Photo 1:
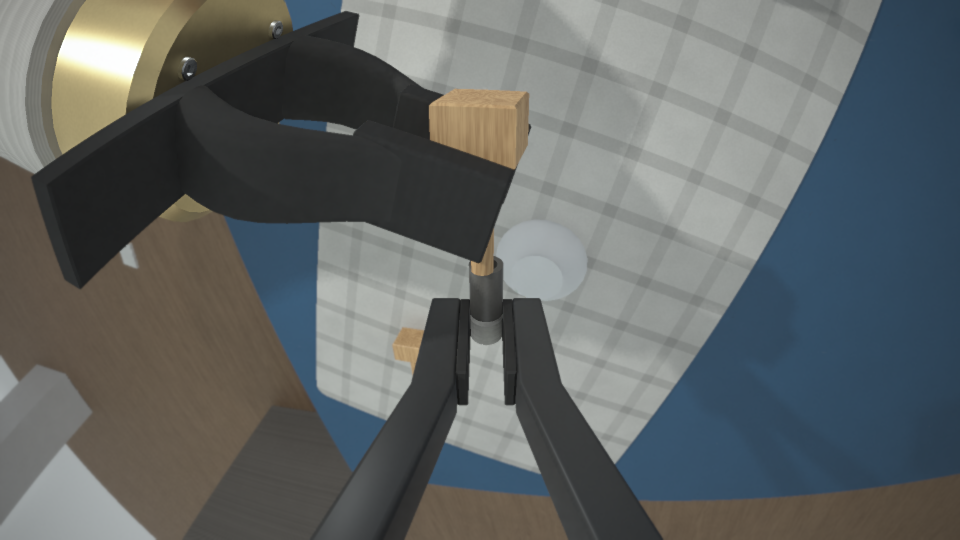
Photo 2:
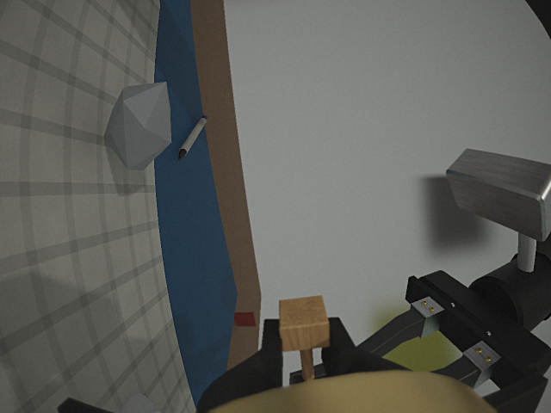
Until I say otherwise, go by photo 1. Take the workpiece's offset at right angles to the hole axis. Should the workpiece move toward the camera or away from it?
away

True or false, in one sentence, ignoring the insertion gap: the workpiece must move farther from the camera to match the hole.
True, it must move farther from the camera.

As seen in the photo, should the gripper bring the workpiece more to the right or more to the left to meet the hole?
It should bring it more to the right.

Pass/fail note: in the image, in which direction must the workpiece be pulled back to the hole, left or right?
Right

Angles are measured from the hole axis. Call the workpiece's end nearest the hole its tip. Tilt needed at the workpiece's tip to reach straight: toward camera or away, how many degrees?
Away, 4°

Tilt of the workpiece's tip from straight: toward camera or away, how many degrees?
Toward, 4°

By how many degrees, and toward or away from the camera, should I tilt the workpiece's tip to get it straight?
4 degrees, away from the camera.
